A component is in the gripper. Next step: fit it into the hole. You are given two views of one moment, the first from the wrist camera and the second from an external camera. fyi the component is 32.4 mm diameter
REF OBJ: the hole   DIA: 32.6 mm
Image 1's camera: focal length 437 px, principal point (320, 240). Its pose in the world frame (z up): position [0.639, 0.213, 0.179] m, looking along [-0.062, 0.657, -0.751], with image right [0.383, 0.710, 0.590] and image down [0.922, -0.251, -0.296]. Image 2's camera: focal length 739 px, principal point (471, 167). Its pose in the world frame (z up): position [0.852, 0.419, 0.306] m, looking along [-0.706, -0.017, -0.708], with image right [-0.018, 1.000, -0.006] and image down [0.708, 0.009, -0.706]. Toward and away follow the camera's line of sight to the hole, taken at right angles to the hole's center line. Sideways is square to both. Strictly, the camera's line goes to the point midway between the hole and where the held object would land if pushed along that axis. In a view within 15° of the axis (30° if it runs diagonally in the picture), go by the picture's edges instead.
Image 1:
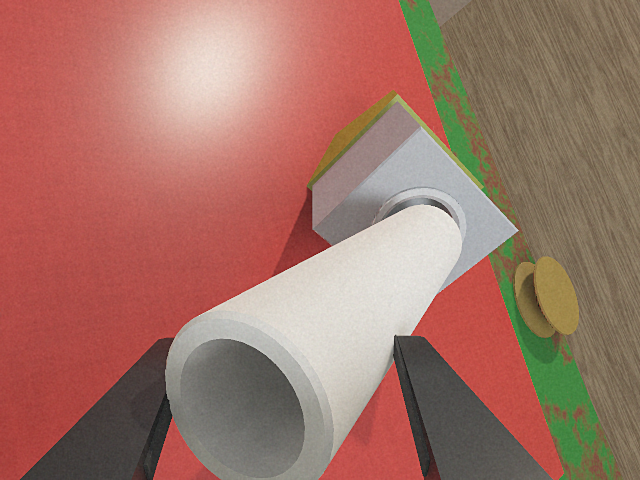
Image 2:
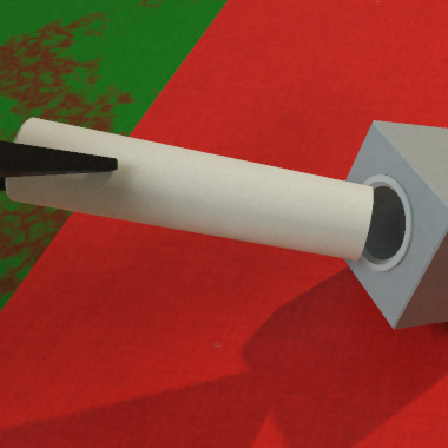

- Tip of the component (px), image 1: (422, 242)
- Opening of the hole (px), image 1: (418, 233)
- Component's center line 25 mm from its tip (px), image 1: (407, 255)
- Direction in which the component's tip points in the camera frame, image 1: [0.43, -0.20, 0.88]
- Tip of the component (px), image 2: (363, 223)
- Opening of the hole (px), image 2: (378, 222)
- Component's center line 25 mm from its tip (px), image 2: (305, 212)
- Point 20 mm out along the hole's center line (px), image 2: (340, 223)
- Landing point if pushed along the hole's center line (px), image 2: (378, 223)
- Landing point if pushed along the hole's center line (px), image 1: (418, 233)

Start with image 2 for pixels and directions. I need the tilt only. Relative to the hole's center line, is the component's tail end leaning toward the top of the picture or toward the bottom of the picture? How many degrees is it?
11.6° up

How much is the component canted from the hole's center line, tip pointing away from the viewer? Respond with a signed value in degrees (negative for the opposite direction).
-27.8

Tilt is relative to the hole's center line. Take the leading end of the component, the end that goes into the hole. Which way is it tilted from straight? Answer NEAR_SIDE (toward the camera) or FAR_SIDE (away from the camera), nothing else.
NEAR_SIDE

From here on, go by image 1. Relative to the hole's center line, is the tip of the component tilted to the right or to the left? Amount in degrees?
16.2° right

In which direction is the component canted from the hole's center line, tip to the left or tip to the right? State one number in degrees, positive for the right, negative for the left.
16.2
